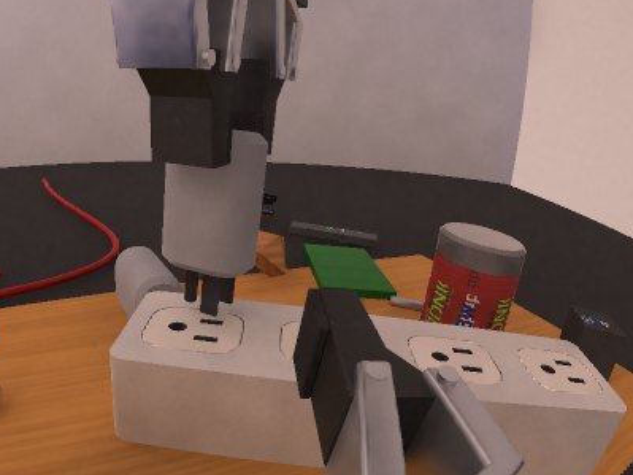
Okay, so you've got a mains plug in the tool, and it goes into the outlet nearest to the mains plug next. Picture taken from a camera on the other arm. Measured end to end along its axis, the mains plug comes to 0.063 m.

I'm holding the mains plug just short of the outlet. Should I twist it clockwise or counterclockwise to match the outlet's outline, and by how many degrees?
Counterclockwise, 19 degrees.
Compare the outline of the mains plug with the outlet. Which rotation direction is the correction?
Counterclockwise
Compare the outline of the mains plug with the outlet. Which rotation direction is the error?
Clockwise
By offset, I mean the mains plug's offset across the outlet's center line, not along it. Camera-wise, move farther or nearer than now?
Nearer
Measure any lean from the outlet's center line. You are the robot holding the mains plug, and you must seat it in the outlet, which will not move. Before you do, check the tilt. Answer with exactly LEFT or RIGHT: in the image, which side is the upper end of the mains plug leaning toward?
RIGHT
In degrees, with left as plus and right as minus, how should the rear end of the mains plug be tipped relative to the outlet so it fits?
+2°
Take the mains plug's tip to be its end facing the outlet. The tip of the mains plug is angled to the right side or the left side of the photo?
It is angled to the left side.
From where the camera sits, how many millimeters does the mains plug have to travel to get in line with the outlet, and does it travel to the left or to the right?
3 mm, to the left
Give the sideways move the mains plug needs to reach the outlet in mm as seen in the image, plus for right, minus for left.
-3 mm
